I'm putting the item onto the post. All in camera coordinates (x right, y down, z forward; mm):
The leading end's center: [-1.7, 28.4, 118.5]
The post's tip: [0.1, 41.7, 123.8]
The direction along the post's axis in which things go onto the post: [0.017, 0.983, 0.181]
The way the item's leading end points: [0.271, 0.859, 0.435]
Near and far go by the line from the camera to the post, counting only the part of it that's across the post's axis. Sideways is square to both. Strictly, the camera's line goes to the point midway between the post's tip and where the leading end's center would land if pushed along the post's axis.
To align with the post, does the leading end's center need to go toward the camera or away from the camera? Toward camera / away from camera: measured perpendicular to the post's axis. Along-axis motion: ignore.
away
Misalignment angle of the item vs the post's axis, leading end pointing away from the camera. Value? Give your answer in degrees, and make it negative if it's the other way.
16
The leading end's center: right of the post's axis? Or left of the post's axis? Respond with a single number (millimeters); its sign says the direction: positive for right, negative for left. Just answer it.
-1.5
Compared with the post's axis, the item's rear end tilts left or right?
left
